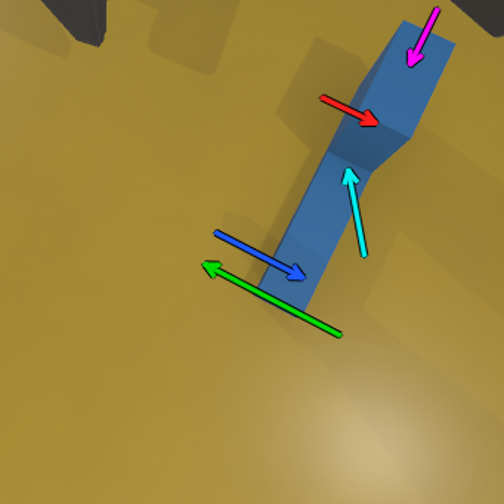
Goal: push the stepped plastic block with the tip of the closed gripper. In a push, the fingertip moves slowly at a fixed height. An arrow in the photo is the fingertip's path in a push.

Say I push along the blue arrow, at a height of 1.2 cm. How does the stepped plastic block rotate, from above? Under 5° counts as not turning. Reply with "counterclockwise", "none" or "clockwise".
counterclockwise
